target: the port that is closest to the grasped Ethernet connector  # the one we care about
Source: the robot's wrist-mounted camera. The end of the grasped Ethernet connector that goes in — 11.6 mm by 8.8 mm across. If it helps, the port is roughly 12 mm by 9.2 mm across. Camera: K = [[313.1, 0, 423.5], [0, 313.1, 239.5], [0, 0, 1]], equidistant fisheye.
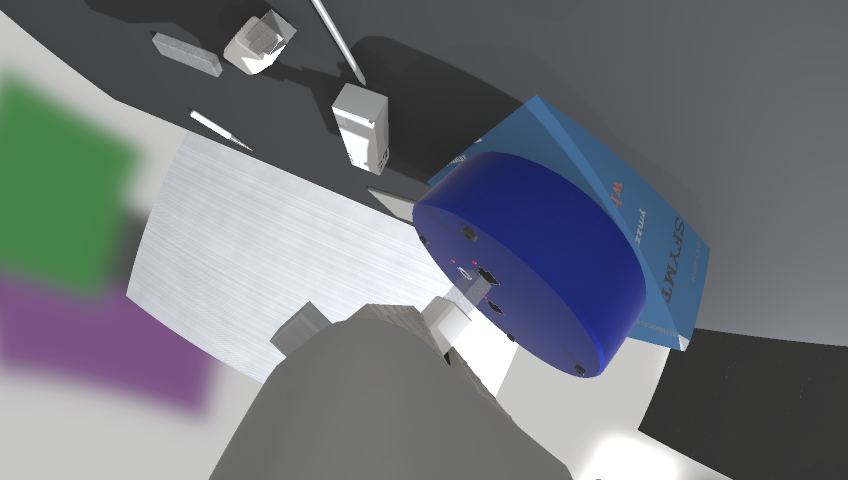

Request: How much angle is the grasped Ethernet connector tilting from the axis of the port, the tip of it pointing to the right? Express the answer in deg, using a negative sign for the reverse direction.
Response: -2.9
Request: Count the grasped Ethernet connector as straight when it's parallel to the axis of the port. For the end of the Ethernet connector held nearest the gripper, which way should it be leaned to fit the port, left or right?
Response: left
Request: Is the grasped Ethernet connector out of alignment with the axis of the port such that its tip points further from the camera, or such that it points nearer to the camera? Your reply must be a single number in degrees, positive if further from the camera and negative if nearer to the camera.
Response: 1.7
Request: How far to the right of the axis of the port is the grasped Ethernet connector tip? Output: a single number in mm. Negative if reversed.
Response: -1.8
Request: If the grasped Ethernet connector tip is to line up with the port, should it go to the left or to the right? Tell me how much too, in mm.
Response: Right, 1.8 mm
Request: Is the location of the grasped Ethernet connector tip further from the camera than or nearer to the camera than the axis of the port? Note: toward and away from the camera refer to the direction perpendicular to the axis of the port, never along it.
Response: Nearer
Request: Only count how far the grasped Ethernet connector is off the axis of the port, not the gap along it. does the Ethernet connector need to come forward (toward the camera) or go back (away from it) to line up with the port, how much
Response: back, 2.4 mm
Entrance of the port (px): [487, 277]
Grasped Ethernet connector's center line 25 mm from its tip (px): [436, 327]
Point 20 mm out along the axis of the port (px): [453, 313]
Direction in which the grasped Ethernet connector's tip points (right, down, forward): [0.67, -0.70, 0.25]
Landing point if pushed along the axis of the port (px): [485, 273]
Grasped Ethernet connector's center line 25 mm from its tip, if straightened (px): [434, 325]
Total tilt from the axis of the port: 3.4°
